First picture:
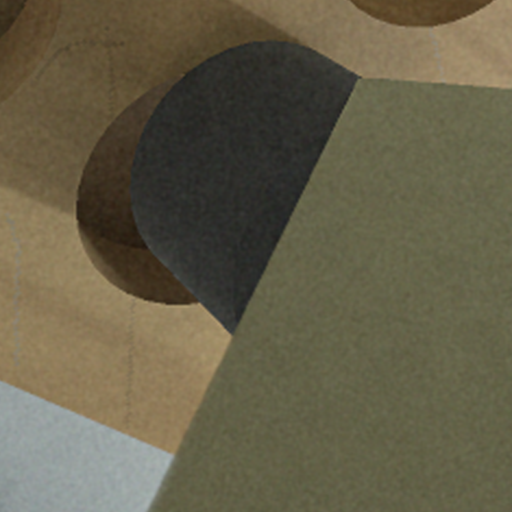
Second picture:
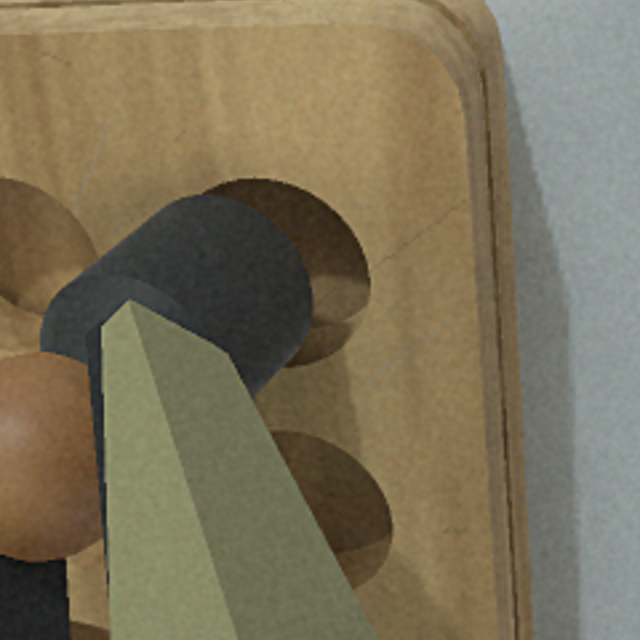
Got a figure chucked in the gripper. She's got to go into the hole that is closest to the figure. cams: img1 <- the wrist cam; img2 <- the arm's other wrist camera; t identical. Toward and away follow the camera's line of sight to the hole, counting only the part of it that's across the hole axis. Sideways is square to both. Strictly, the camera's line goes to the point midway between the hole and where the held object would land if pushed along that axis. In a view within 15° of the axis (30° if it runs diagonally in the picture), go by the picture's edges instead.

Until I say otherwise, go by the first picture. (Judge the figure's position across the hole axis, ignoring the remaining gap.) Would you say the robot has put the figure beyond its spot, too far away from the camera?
No

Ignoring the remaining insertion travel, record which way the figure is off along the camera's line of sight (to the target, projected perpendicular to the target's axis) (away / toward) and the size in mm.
Toward, 1 mm

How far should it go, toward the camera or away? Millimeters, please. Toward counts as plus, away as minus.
-1 mm

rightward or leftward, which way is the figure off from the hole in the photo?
rightward

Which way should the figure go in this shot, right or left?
It should go left.

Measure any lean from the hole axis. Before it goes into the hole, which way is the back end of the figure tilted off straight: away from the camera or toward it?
The back end is tilted 3° toward the camera.

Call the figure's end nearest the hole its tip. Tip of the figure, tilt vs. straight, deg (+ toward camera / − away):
-3°

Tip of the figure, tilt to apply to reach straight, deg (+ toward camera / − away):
3°

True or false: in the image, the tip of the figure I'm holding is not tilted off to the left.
False
